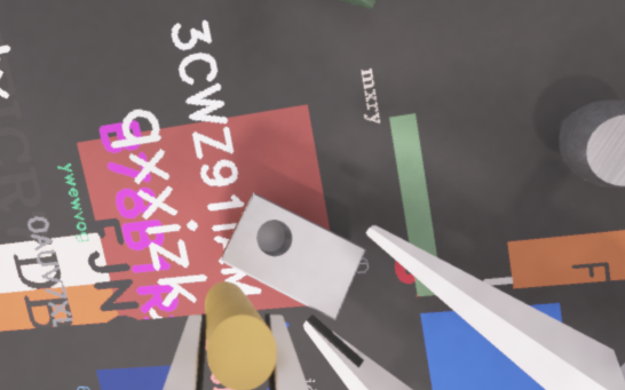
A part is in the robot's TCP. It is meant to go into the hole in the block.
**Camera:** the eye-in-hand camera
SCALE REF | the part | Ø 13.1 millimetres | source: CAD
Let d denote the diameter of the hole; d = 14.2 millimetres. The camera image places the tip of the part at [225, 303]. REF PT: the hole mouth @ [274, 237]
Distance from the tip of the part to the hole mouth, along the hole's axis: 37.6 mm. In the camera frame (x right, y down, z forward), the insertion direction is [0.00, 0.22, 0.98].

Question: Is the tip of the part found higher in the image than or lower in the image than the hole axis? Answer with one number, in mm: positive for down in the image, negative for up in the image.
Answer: 18.5
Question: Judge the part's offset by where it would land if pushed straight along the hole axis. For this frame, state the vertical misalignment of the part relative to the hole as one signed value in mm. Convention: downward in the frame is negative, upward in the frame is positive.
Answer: -18.5 mm
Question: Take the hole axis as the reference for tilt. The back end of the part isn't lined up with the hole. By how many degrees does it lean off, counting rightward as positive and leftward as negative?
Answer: +4°
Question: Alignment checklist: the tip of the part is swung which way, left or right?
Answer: left
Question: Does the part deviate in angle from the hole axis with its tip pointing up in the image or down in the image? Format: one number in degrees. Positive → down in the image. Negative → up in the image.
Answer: 1
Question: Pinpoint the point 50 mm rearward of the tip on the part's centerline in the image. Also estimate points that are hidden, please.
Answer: [236, 335]
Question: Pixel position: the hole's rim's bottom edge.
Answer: [274, 256]
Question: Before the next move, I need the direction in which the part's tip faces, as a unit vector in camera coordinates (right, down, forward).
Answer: [-0.07, 0.24, 0.97]
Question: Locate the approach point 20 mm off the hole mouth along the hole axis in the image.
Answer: [278, 240]
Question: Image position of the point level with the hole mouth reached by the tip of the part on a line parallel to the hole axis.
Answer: [227, 287]
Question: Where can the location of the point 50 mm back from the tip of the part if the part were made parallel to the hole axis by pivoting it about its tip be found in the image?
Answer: [221, 340]
